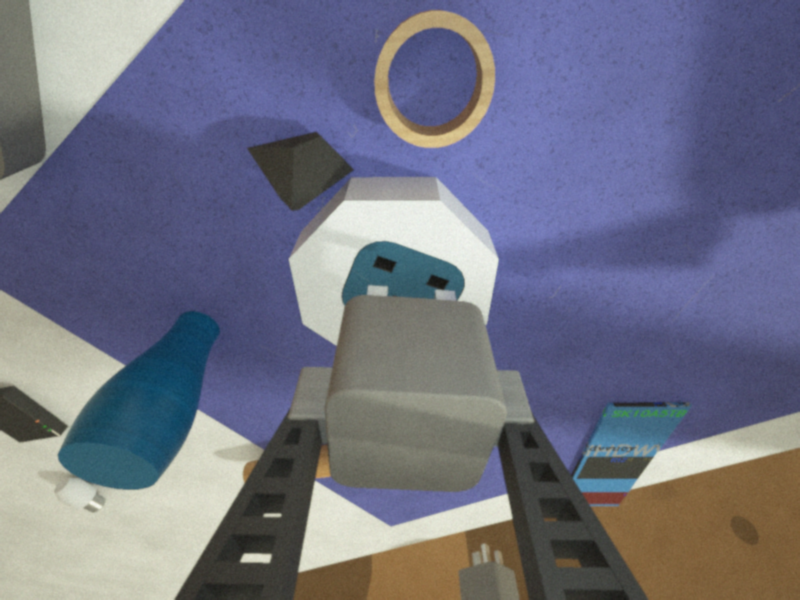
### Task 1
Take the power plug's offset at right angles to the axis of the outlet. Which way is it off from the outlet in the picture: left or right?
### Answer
Right
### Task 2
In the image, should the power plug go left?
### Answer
Yes
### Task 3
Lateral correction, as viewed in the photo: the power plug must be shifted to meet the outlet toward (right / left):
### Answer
Left
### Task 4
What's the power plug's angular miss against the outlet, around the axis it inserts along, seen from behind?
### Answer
18 degrees counterclockwise
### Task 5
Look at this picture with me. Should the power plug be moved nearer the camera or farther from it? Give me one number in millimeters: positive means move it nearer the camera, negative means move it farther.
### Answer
-5.4 mm
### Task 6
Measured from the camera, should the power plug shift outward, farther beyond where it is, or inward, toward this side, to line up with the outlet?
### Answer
Outward
